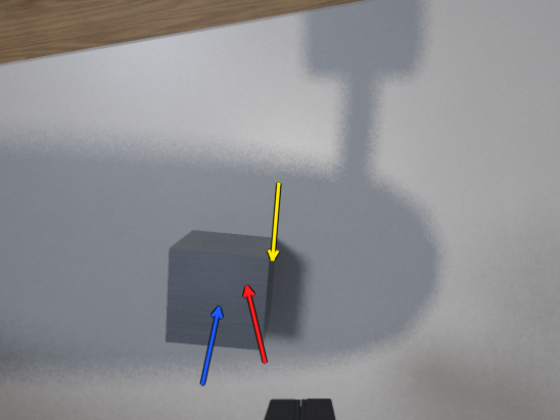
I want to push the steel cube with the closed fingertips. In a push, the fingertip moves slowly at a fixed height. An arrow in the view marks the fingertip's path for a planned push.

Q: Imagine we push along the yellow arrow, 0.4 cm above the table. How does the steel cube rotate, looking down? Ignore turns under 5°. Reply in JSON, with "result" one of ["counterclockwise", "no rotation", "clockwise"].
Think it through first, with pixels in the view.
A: The push goes from [278, 183] to [272, 259].
In the view, it goes mostly down.
The center of mass is at [225, 286]. Projected to the push's height, it's at [231, 275].
The push's line passes right of the center of mass.
Pushing down, right of the center of mass, turns it clockwise.
Answer: {"result": "clockwise"}
